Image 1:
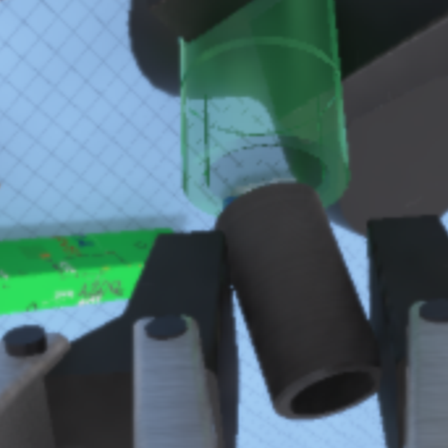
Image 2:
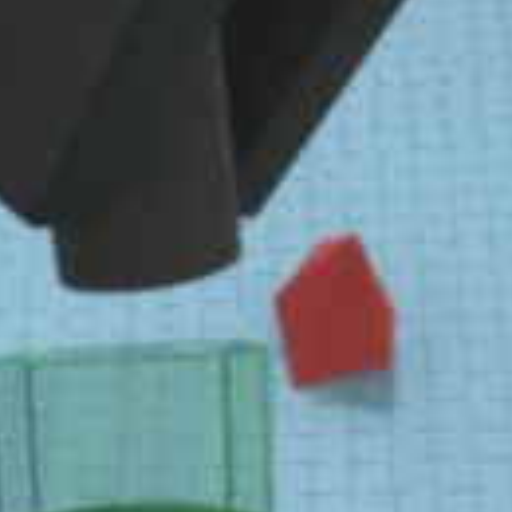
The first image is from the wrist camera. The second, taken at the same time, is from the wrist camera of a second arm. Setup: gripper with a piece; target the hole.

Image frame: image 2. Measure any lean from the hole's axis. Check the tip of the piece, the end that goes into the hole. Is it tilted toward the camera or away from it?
Away from it
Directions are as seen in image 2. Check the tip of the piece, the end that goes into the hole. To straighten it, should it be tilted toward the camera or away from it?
Toward the camera
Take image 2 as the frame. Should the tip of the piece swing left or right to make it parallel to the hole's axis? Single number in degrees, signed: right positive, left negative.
-5.5
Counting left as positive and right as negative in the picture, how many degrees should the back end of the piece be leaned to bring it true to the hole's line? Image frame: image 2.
-5.5°
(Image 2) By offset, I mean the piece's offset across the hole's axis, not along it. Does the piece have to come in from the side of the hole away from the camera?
No
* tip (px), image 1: (267, 216)
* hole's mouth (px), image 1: (265, 182)
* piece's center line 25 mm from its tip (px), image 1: (326, 377)
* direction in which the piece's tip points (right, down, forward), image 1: [-0.27, -0.83, 0.49]
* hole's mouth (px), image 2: (125, 352)
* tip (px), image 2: (149, 265)
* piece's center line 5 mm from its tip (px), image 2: (141, 203)
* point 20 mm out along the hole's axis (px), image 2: (114, 100)
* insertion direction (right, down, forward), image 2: [0.06, 0.97, 0.22]
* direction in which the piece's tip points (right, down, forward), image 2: [0.16, 0.88, 0.44]
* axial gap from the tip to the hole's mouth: 7.0 mm
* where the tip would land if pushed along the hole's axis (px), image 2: (153, 352)
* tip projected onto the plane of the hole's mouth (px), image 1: (264, 172)
